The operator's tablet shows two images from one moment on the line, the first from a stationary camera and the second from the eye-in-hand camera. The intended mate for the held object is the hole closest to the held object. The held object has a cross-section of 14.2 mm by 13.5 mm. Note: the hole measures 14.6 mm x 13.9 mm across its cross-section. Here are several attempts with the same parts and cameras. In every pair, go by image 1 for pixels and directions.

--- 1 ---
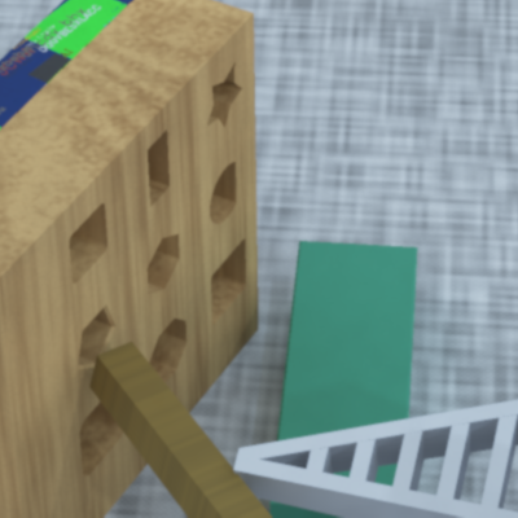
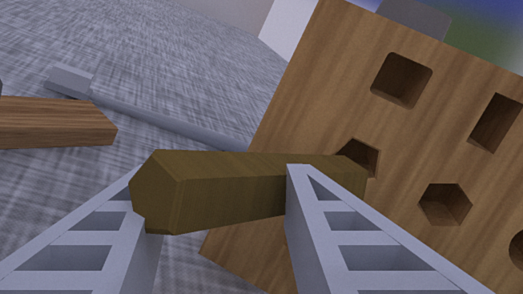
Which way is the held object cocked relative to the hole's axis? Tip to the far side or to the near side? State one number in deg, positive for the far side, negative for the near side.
23
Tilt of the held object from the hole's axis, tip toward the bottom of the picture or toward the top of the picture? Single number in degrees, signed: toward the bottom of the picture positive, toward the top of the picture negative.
-21
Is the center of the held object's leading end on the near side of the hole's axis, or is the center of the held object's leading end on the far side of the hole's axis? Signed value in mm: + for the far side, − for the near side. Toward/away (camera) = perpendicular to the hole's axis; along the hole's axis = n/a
3.6

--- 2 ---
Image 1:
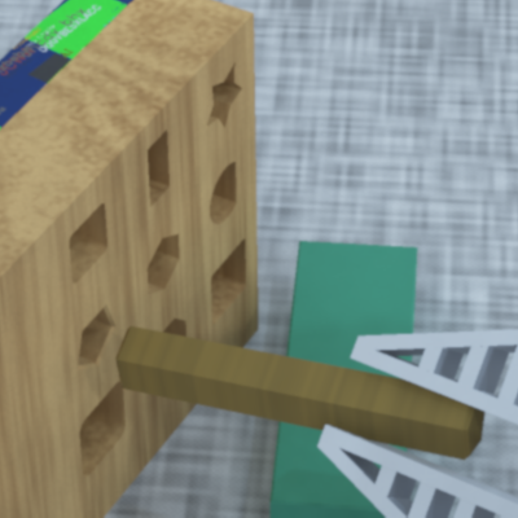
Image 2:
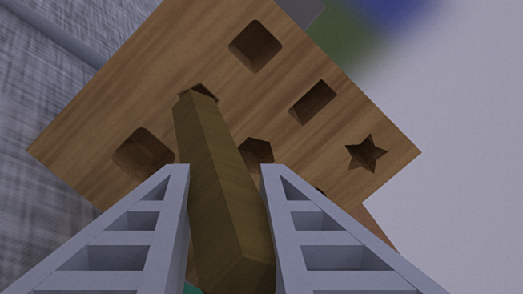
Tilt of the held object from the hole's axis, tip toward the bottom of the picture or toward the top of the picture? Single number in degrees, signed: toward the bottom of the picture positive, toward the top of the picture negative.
10
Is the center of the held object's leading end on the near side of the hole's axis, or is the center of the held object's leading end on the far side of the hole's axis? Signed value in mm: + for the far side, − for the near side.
-1.5
